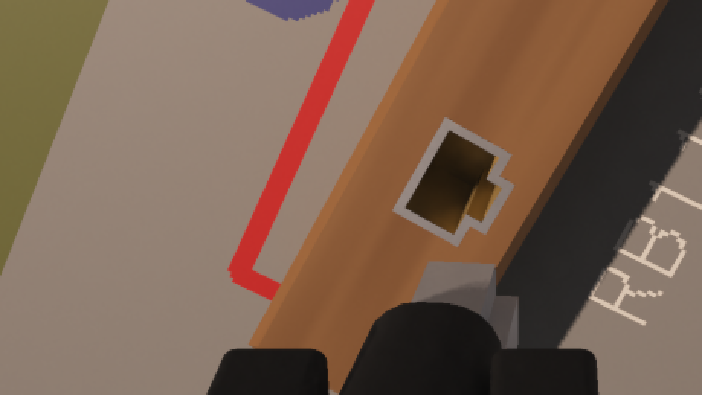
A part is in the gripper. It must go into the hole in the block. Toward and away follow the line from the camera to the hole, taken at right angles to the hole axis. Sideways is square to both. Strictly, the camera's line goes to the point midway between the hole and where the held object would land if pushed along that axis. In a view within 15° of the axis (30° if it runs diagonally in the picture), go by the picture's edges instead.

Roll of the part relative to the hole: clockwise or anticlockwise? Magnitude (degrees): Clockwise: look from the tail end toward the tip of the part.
28.8° anticlockwise
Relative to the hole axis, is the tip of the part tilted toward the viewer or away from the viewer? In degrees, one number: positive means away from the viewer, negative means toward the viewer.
+2.1
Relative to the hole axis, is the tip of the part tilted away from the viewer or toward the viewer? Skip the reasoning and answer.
away
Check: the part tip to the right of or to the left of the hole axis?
right
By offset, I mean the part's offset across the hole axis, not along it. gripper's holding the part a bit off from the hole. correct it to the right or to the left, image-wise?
to the left
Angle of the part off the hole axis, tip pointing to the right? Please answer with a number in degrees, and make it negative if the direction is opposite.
-0.2
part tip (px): (462, 316)
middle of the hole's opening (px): (451, 182)
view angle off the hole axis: 25.1°
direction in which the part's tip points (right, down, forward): [0.08, -0.19, 0.98]
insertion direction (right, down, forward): [0.10, -0.22, 0.97]
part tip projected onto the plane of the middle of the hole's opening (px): (504, 195)
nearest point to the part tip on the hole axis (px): (396, 300)
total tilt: 2.1°
